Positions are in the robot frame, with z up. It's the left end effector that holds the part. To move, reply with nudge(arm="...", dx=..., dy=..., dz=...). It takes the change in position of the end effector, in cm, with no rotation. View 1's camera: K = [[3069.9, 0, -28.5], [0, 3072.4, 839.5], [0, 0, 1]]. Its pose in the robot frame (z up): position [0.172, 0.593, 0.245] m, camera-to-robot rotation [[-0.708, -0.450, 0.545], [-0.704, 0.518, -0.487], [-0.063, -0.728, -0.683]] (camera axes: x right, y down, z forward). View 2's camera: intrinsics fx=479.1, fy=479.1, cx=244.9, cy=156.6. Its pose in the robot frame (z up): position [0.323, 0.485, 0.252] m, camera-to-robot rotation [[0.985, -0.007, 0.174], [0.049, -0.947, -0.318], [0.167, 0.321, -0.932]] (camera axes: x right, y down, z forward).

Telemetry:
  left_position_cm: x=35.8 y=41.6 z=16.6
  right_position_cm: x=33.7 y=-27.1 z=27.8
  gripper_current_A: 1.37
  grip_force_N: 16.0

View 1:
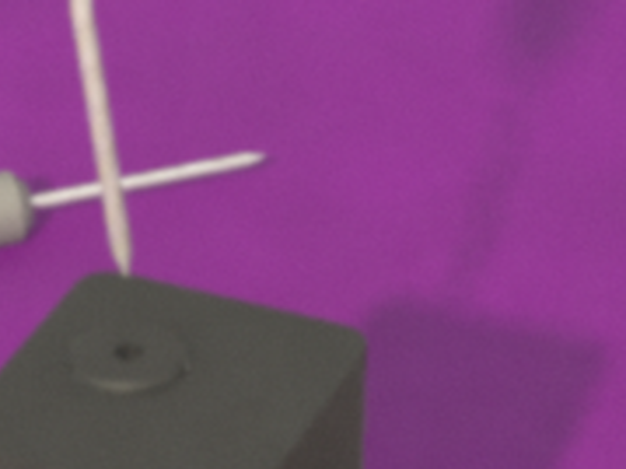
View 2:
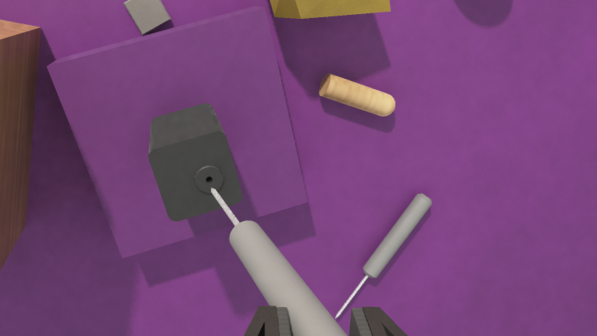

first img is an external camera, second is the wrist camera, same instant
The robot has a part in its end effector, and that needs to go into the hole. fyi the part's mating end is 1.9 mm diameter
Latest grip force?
16.0 N
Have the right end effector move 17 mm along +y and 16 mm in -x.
nudge(arm="right", dx=-1.6, dy=1.7, dz=0.0)
